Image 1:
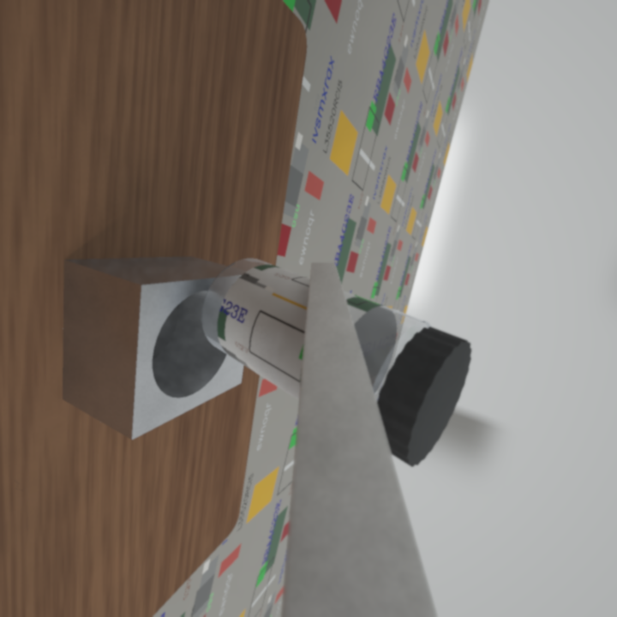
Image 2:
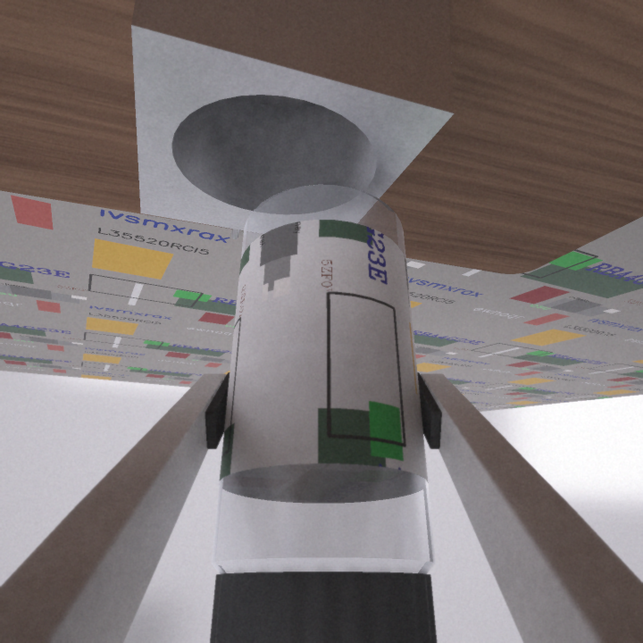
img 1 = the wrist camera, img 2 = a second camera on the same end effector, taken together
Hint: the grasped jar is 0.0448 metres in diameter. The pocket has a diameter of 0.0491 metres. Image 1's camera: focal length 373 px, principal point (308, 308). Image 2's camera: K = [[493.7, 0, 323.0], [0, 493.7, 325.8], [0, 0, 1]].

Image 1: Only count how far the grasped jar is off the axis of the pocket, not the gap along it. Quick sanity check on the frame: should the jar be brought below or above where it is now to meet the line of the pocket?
Below
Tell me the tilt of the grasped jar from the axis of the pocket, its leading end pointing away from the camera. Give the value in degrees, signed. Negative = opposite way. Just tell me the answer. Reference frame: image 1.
11
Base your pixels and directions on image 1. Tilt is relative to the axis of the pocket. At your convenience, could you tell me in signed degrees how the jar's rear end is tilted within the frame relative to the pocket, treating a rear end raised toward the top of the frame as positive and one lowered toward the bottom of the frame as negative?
-7°
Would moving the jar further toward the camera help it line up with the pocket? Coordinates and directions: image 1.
Yes
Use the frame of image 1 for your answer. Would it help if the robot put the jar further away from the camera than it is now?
No
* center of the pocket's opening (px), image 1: (197, 344)
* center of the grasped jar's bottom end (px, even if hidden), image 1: (240, 304)
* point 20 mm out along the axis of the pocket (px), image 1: (233, 358)
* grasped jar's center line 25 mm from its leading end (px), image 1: (278, 323)
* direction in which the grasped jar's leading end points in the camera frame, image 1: [-0.75, -0.32, 0.58]
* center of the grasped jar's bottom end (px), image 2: (323, 236)
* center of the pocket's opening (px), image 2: (275, 166)
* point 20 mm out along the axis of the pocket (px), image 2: (271, 241)
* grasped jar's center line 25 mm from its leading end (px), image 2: (323, 313)
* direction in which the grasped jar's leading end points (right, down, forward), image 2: [0.00, -0.88, 0.47]
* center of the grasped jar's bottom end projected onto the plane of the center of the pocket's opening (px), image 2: (324, 211)
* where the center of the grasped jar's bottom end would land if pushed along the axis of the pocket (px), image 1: (227, 300)
